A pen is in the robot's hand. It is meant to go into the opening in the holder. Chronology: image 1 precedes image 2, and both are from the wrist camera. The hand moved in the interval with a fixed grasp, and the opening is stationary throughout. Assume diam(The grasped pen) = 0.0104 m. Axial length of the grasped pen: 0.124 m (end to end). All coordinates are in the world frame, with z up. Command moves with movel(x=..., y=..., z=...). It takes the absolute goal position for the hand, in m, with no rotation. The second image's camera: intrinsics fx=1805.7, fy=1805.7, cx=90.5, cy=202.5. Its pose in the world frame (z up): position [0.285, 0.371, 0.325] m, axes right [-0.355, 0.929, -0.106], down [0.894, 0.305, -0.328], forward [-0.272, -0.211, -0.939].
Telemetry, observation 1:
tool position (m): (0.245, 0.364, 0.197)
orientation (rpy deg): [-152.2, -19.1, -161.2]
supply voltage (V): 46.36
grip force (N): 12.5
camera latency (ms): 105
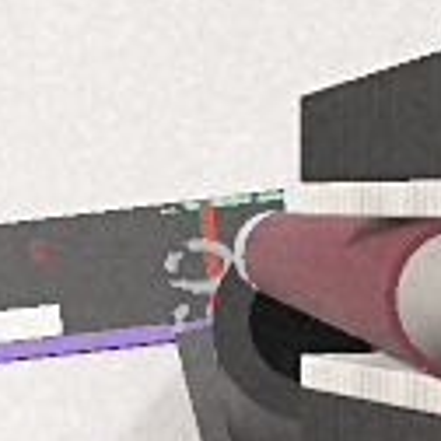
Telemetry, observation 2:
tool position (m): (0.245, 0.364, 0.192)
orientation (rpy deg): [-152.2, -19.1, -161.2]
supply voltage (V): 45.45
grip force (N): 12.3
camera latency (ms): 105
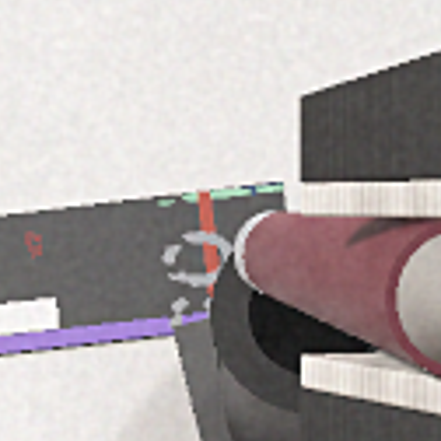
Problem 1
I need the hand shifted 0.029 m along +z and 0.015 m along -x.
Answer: movel(x=0.230, y=0.364, z=0.221)
